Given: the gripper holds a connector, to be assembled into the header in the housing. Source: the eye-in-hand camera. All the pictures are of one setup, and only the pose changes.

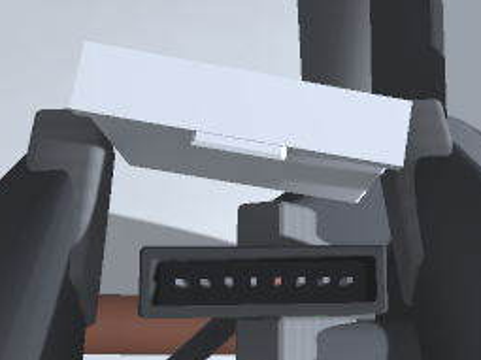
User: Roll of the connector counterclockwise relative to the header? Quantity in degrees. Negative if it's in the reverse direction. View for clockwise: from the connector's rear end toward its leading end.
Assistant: -9
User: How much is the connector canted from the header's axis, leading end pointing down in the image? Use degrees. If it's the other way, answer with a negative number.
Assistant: 0
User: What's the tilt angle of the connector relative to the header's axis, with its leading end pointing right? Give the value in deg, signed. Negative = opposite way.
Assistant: 0
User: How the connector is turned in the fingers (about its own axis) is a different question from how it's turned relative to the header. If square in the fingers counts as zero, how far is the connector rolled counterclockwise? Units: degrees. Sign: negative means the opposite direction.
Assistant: -12
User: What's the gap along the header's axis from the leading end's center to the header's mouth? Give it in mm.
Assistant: Unclear from nearly end-on: roughly 0 to 9 mm. A side view would help.

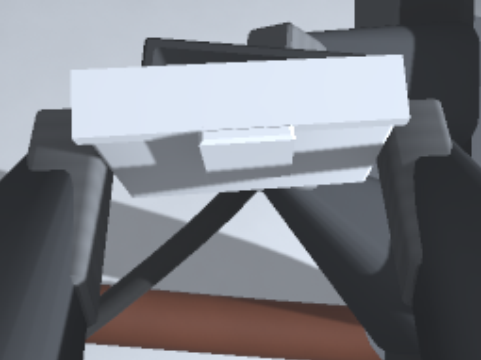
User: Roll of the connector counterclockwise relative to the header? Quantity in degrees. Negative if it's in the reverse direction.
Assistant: 9
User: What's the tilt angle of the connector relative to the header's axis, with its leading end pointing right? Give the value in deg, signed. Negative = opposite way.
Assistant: -2
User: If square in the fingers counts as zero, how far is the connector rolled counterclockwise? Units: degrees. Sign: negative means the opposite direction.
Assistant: 2
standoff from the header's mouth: 1 mm

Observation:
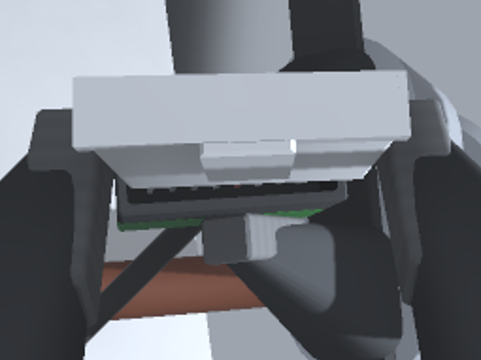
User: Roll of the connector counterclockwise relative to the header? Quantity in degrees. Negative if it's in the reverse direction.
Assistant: -2
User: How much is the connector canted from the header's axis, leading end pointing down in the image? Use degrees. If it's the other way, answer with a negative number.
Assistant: 1
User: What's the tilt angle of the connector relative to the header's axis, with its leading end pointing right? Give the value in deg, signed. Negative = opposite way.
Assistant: 9
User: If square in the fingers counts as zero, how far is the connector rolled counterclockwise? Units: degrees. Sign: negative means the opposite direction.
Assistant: 0
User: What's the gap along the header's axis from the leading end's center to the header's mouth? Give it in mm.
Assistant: Unclear from nearly end-on: roughly 3 to 15 mm. A side view would help.

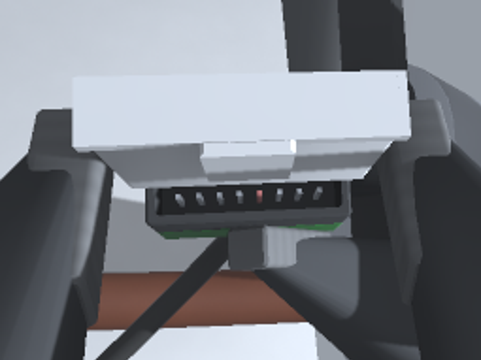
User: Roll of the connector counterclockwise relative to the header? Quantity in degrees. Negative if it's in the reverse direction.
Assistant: 0
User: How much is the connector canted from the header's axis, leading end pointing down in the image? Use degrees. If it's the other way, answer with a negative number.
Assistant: 0
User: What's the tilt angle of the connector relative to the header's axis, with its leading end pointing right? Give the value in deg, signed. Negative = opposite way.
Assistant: 0
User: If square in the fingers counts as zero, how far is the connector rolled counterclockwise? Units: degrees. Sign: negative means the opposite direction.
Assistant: 0
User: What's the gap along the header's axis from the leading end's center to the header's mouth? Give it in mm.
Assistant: Unclear from nearly end-on: roughly 16 to 29 mm. A side view would help.
